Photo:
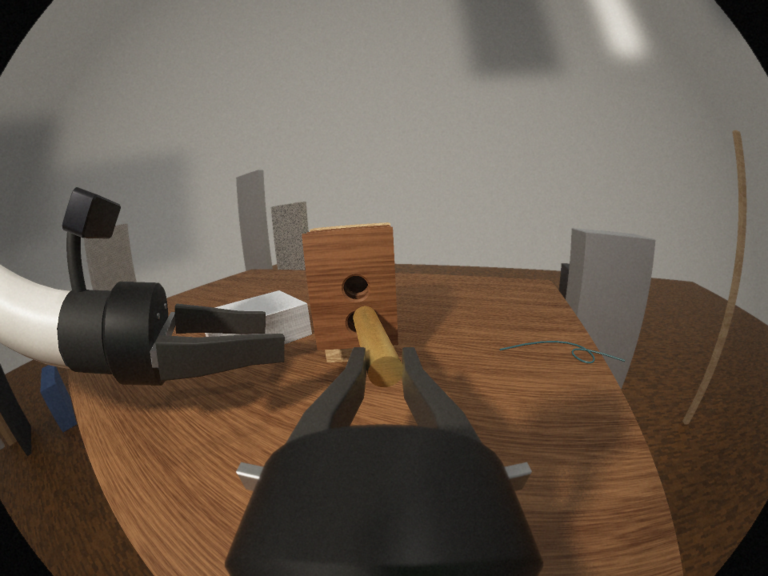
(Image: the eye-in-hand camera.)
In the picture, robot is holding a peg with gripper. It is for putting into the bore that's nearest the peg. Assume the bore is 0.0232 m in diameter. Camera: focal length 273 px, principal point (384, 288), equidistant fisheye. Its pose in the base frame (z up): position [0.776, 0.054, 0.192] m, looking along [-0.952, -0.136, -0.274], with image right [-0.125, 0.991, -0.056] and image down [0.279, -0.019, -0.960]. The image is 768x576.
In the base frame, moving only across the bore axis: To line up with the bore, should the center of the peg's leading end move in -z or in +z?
-z
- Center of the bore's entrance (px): (359, 323)
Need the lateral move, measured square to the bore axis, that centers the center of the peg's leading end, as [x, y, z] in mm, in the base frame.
[1.1, -6.1, -8.1]
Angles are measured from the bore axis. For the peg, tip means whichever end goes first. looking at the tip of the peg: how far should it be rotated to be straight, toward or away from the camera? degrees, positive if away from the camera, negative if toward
-3°
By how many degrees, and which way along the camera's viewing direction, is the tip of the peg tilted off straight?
3° away from the camera
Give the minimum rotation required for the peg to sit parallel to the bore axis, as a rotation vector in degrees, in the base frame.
[0, 2, -8]
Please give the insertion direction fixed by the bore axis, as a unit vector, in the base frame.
[-0.98, -0.19, 0.00]
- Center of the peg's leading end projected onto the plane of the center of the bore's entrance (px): (364, 315)
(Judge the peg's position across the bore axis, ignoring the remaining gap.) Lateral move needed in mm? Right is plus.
-5.2 mm
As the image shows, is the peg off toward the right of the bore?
Yes
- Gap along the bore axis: 5.6 mm
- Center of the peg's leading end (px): (364, 317)
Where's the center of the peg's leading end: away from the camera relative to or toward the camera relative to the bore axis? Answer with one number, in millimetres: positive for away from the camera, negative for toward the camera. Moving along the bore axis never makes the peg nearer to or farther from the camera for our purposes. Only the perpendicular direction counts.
-8.7
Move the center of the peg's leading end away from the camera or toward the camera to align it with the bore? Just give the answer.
Away
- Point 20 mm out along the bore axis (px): (358, 332)
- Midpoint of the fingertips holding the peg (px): (383, 362)
